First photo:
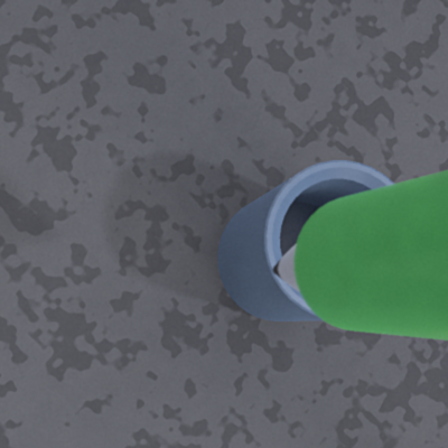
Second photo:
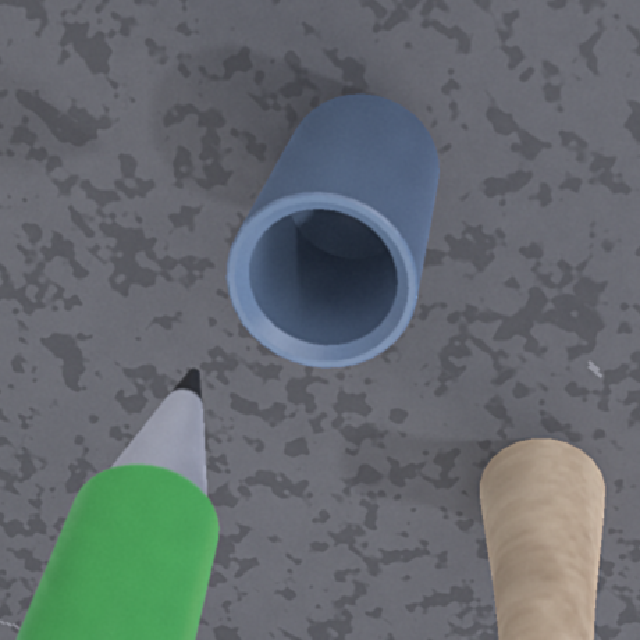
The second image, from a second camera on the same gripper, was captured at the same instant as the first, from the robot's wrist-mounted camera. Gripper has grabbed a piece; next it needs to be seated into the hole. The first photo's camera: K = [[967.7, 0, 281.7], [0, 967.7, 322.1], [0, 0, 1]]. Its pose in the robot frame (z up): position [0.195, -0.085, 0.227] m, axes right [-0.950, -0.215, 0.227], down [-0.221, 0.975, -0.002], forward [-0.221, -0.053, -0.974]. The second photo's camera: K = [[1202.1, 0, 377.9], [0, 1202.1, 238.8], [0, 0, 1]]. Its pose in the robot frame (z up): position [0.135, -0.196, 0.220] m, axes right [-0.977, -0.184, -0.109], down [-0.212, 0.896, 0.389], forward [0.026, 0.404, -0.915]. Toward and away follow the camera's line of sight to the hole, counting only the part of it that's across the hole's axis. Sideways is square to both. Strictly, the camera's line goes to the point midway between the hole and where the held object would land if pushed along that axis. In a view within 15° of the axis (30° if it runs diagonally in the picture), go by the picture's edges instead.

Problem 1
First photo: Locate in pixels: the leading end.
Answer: (277, 269)
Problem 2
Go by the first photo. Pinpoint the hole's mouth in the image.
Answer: (343, 240)
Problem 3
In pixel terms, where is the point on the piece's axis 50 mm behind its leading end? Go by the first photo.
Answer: (403, 259)
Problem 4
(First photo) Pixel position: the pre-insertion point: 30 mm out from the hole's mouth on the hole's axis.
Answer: (397, 224)
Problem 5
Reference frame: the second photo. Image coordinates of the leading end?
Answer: (194, 373)
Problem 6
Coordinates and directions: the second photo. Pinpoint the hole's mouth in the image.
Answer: (321, 283)
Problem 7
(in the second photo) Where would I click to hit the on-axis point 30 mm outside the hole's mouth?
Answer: (286, 378)
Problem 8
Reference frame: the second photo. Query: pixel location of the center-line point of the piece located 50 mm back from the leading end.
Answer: (117, 609)
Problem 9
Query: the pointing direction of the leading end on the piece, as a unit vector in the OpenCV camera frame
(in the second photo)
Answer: [0.03, -0.42, 0.91]
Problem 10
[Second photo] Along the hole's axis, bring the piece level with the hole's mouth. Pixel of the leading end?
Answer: (220, 320)
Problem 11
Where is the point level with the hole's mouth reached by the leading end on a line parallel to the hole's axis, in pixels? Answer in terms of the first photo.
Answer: (257, 274)
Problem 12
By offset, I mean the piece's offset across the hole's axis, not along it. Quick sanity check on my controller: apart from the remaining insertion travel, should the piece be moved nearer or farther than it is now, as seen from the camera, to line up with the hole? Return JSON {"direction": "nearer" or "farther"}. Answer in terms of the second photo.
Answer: {"direction": "nearer"}
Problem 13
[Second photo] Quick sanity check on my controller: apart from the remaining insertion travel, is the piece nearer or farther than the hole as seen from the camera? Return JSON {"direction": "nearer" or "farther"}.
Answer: {"direction": "farther"}
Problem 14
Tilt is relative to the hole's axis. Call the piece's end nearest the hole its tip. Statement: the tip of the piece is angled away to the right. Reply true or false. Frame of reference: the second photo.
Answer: false
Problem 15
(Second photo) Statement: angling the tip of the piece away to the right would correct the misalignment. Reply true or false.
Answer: true
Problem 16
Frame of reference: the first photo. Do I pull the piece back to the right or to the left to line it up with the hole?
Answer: right
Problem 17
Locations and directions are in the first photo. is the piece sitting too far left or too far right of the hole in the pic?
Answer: too far left
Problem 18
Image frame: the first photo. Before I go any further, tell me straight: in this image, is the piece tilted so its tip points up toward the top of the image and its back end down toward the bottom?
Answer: Yes
